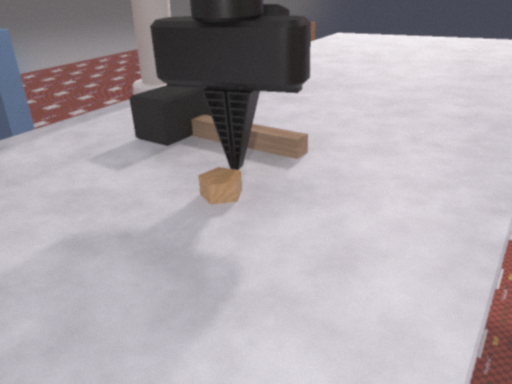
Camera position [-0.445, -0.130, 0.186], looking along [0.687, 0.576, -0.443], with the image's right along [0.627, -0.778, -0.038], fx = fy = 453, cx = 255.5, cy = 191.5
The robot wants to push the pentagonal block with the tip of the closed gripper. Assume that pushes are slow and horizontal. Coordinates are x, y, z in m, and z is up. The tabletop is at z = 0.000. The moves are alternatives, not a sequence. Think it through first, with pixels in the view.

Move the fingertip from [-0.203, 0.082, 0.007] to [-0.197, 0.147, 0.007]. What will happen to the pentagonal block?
Center of mass: [221, 185]
Path: [247, 214] to [196, 191]
Looking along the push, its line passes 0.019 m left of the center of mass.
Pushing on the left turns it clockwise.
Answer: It slides, and turns clockwise by about 45° (seen from above).

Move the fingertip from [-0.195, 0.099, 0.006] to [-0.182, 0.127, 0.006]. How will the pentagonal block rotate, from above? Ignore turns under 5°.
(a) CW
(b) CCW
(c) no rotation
Center of mass: [221, 185]
Path: [238, 205] to [224, 191]
The line of the push goes through the center of mass.
That leaves almost no lever to turn it.
Answer: c

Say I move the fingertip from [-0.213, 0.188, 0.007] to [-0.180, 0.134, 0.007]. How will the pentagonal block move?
Center of mass: [221, 185]
Path: [153, 186] to [220, 188]
Looking along the push, its line passes 0.001 m right of the center of mass.
That leaves almost no lever to turn it.
Answer: It slides along with almost no turn.
